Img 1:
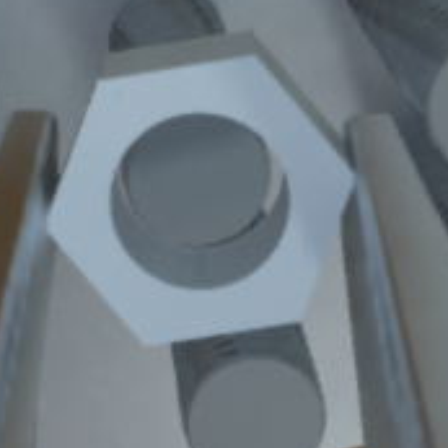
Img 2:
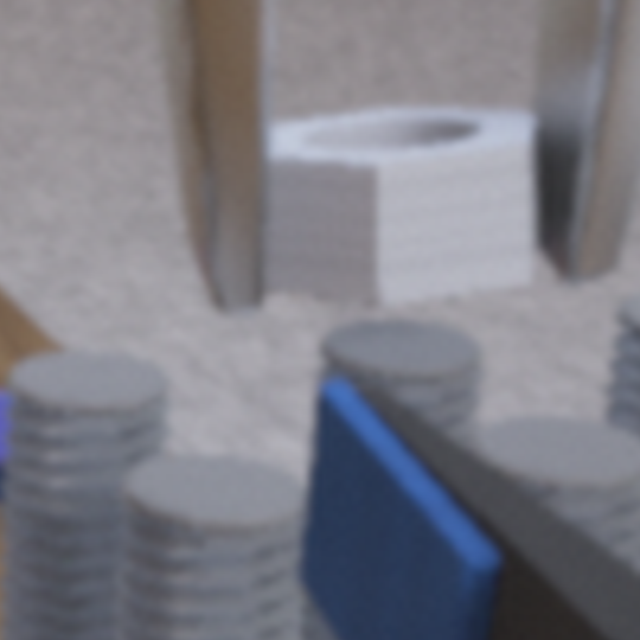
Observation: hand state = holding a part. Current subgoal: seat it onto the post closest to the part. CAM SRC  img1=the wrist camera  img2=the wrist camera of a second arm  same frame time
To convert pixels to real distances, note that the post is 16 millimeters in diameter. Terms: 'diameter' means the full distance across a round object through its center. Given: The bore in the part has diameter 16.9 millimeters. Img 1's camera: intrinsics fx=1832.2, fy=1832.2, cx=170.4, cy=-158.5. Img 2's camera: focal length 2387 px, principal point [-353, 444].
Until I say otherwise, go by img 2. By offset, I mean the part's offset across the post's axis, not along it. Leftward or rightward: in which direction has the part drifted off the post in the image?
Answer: Leftward

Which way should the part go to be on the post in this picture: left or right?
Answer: right

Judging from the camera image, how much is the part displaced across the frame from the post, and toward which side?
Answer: 1.3 mm toward the left

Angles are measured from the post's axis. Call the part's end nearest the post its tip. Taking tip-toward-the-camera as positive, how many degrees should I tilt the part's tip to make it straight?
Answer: -4 degrees

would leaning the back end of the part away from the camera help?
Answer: no

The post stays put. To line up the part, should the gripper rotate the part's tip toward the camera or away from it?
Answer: Rotate the tip 4° away from the camera.

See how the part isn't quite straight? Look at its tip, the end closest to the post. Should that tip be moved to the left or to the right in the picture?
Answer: Left

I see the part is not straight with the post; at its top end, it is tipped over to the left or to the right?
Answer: It is tipped to the left.

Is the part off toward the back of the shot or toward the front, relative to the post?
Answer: Toward the back

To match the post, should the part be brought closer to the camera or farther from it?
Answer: Closer
